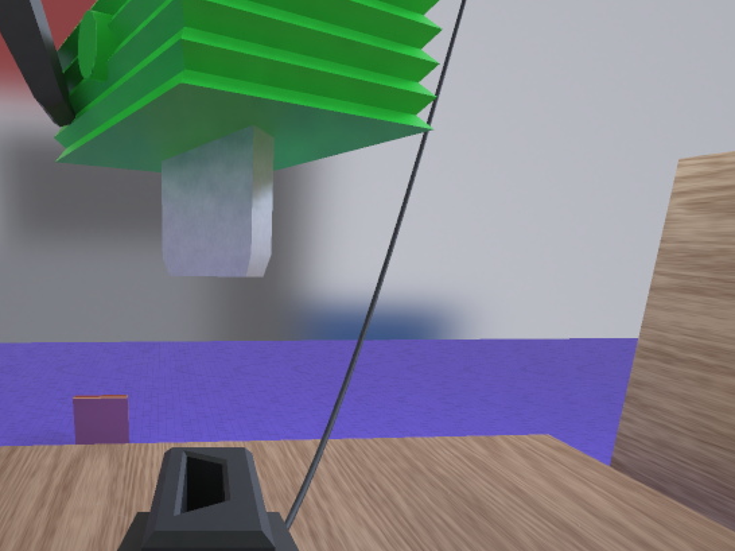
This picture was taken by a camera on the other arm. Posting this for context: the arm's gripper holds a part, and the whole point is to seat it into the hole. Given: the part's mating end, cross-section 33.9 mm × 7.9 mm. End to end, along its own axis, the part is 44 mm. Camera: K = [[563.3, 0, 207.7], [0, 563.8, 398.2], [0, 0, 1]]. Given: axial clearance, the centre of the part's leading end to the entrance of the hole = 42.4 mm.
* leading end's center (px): [218, 276]
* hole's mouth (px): [203, 477]
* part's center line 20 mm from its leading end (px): [219, 165]
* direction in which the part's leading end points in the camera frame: [0.00, 0.98, 0.22]
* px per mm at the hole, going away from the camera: 1.6
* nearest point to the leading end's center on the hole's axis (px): [203, 276]
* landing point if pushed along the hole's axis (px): [217, 483]

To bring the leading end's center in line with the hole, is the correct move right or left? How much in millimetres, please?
left, 3.0 mm

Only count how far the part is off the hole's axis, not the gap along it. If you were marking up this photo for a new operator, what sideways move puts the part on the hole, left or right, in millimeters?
Left, 3.0 mm

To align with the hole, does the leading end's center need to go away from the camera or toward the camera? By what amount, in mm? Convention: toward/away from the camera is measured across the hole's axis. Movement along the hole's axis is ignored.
away, 3.6 mm

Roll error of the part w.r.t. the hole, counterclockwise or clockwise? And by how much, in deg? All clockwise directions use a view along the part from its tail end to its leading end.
counterclockwise, 30 degrees
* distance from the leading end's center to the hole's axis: 4.7 mm
